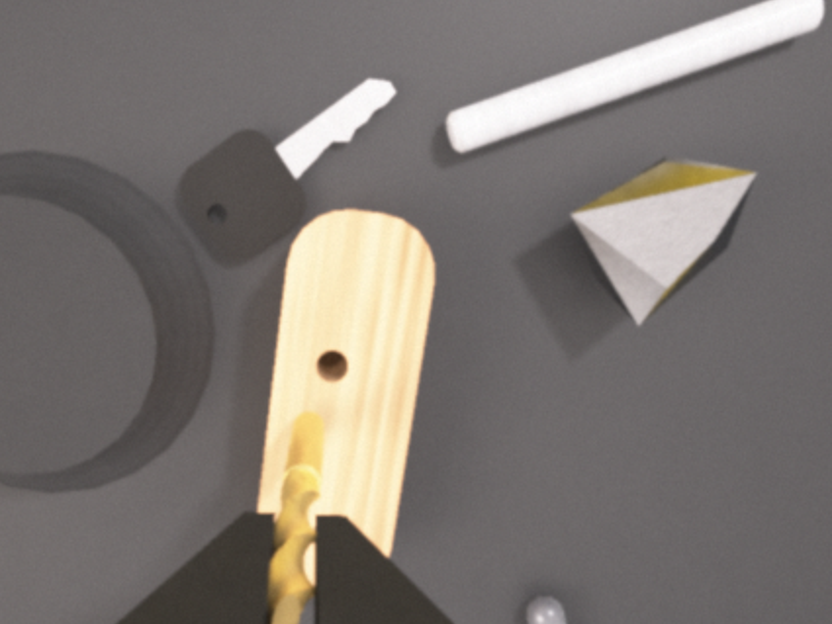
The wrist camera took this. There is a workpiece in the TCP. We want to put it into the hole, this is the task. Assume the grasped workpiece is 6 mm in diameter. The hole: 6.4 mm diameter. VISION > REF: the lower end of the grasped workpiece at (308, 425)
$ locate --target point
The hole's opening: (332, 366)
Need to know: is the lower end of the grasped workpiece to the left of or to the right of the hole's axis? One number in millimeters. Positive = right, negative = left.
-4.6
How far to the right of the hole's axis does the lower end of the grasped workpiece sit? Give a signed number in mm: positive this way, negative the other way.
-4.6
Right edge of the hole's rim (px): (348, 366)
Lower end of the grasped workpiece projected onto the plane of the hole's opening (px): (308, 422)
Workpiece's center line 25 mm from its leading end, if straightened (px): (309, 461)
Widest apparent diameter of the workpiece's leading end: 25 px
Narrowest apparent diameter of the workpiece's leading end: 24 px
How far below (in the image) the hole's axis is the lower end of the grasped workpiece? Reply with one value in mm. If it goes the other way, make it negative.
11.2
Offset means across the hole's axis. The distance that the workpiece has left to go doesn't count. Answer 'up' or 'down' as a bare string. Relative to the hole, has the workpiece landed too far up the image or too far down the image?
down
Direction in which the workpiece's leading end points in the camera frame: [0.02, -0.26, 0.97]
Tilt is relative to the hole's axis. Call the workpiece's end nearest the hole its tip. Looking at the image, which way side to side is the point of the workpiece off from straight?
Right
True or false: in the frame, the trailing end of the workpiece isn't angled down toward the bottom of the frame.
False
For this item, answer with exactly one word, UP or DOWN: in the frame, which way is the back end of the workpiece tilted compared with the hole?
DOWN
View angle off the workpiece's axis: 16°
